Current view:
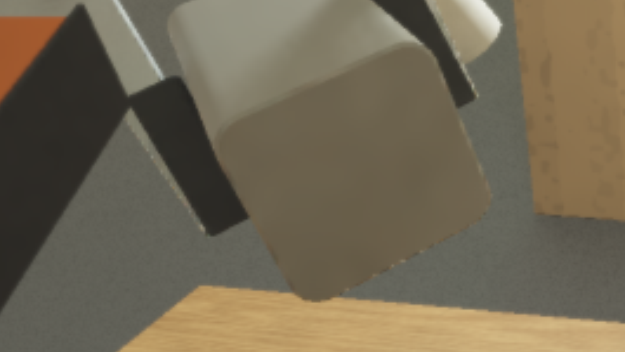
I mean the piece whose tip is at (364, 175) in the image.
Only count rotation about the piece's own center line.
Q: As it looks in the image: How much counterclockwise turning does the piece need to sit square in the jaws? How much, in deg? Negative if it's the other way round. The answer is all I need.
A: 2
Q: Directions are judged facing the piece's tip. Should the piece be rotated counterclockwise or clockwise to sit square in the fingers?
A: Counterclockwise
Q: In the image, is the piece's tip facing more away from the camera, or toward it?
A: Toward
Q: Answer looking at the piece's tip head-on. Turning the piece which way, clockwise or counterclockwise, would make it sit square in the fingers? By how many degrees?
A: 2° counterclockwise
